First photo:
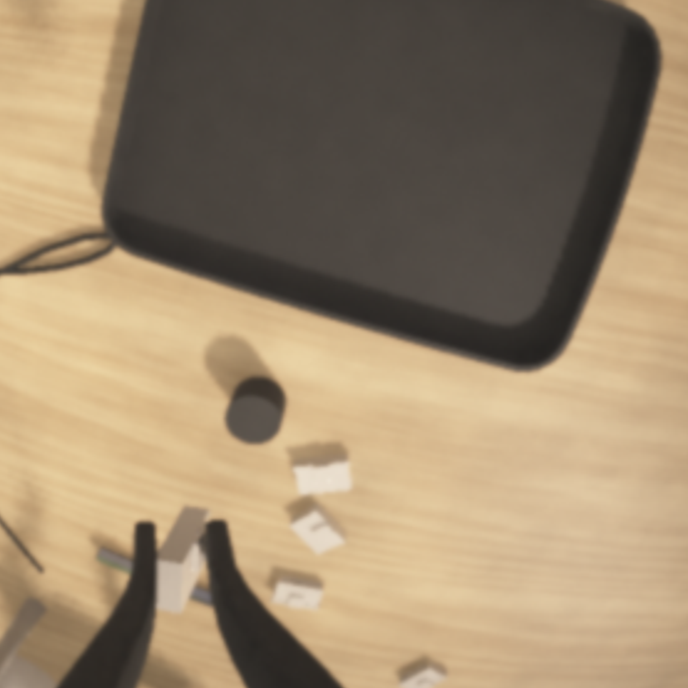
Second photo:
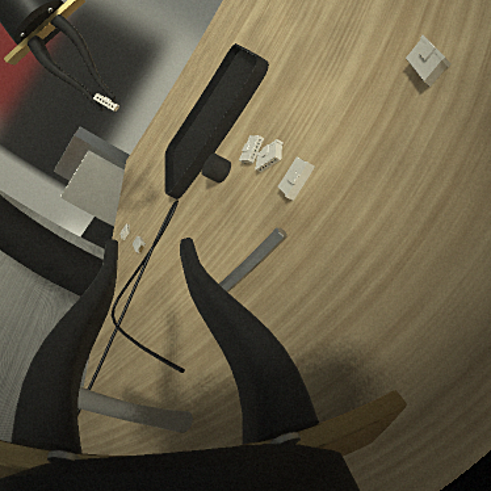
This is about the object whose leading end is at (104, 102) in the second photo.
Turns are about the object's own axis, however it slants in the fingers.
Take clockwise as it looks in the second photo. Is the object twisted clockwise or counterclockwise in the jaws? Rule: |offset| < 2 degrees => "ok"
counterclockwise
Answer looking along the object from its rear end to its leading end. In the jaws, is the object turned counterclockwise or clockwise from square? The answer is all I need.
clockwise
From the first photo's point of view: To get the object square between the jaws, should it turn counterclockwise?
yes
